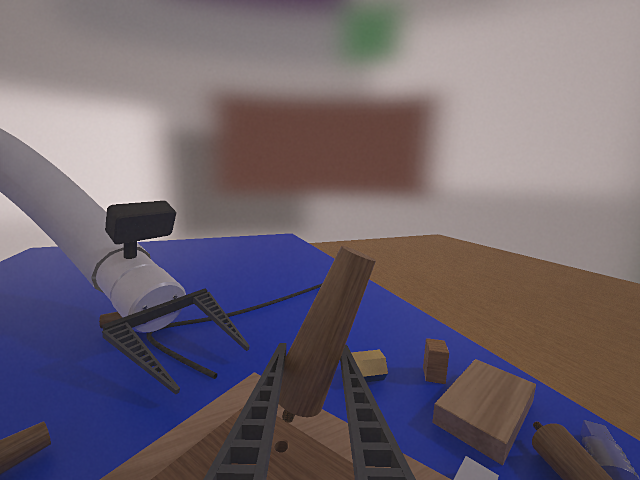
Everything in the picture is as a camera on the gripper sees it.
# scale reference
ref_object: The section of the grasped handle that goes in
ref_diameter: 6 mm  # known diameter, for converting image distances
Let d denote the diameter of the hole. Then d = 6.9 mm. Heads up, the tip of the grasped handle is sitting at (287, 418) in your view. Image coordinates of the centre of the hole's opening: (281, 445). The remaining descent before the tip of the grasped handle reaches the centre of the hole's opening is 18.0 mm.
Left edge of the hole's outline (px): (274, 446)
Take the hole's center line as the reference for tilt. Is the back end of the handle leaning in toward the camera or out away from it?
away
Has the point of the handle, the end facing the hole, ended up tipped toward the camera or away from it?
Toward the camera
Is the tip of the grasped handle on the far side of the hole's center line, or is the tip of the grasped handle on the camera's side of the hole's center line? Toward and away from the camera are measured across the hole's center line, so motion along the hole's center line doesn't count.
Camera's side
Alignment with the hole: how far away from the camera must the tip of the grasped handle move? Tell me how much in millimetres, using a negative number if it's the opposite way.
+2.0
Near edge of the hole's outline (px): (281, 451)
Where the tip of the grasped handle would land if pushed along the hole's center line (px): (287, 448)
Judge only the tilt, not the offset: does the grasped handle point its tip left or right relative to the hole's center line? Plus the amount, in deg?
Left, 22°
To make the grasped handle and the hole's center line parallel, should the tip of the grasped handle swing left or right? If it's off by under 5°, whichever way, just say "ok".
Right
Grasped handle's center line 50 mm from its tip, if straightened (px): (286, 325)
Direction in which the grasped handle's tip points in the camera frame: [-0.38, 0.92, 0.12]
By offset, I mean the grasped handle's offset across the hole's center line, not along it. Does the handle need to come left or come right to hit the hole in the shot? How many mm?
Left, 3.0 mm
